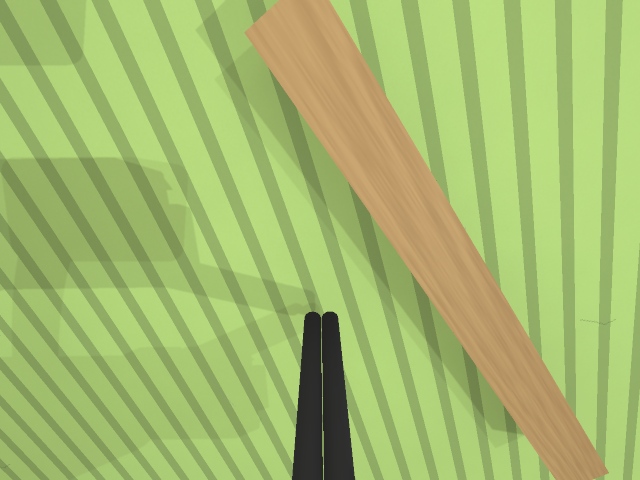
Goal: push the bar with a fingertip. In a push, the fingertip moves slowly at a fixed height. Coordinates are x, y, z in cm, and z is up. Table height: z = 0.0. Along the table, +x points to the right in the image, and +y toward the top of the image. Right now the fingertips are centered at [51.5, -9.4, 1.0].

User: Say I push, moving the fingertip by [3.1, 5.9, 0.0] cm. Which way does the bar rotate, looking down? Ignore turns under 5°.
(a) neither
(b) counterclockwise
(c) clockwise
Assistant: c

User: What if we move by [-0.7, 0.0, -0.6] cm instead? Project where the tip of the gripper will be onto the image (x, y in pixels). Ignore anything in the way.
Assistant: [303, 313]

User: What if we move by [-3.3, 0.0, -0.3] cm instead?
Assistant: [233, 319]

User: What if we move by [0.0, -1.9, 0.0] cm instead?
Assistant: [321, 365]

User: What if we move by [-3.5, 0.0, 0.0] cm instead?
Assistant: [226, 324]
